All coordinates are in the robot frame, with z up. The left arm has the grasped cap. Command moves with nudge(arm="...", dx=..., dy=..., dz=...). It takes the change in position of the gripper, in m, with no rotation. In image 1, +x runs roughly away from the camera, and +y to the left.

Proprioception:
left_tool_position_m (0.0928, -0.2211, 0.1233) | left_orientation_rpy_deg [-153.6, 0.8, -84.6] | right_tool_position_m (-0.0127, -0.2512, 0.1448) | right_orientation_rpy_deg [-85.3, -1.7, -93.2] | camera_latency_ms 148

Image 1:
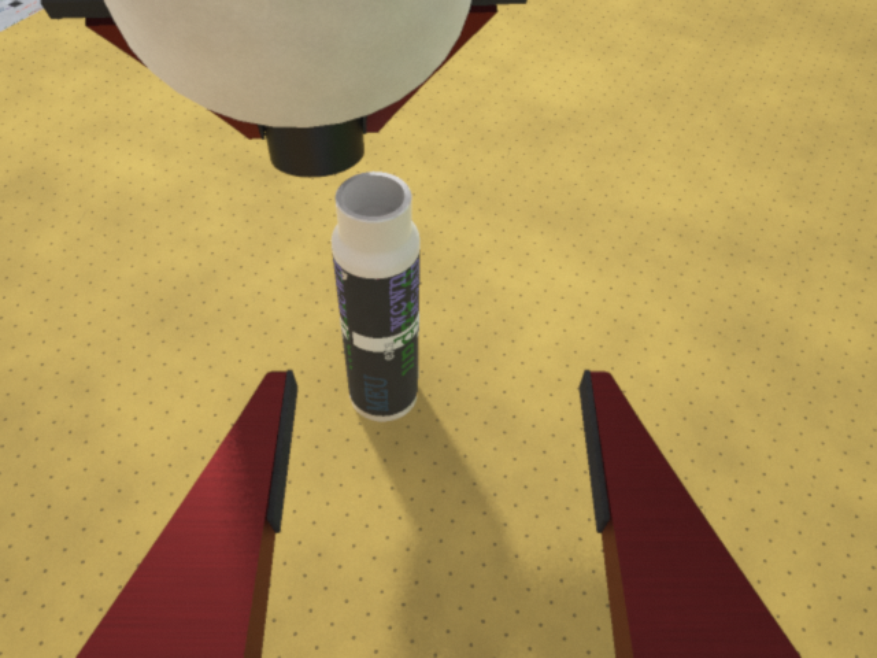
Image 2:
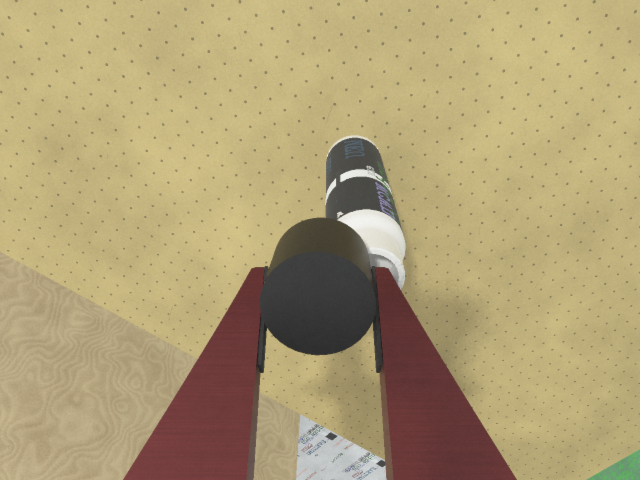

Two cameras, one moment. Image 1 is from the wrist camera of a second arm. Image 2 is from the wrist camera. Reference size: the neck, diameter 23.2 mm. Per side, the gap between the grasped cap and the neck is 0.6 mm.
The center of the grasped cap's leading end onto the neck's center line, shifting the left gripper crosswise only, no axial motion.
nudge(arm="left", dx=-0.0097, dy=-0.0164, dz=0.0000)
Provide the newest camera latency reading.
148 ms
